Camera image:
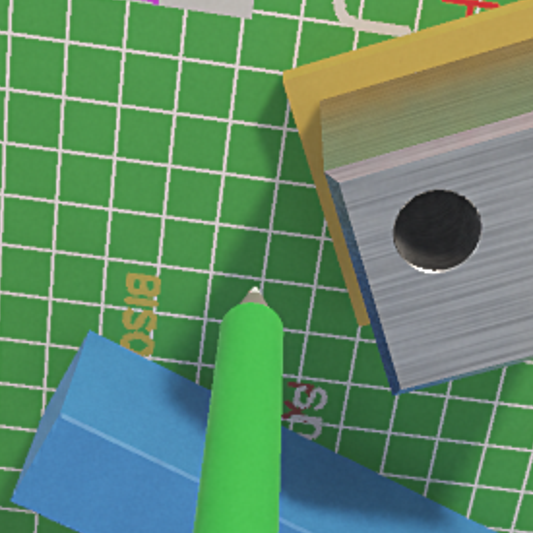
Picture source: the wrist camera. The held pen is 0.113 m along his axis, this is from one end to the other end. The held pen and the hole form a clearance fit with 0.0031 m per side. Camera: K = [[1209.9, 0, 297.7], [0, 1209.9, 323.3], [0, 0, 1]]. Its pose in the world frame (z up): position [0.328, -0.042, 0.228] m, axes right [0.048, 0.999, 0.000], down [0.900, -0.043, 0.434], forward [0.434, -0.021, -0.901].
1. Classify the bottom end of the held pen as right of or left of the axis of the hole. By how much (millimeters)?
left, 26 mm

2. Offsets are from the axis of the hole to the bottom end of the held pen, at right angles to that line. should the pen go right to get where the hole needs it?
yes

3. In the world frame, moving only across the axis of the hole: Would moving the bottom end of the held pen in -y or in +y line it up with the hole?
+y

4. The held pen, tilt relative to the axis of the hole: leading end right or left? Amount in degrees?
0°

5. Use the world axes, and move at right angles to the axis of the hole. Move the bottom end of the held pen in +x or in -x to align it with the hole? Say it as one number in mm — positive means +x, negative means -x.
9

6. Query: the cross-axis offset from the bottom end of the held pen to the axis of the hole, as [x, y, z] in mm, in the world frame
[9.3, 26.9, 0.0]

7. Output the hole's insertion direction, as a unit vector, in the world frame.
[0.00, 0.00, -1.00]

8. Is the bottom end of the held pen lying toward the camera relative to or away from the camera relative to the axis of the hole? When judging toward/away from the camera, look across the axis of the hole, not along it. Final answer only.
toward

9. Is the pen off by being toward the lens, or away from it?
Toward the lens, 11 mm.
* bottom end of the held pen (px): (254, 289)
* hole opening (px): (437, 231)
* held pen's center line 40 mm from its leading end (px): (241, 462)
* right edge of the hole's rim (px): (481, 226)
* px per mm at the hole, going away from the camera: 5.9
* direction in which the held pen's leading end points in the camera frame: [0.00, -0.43, 0.90]
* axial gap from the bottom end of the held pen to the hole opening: 40 mm
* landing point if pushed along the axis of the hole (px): (263, 183)
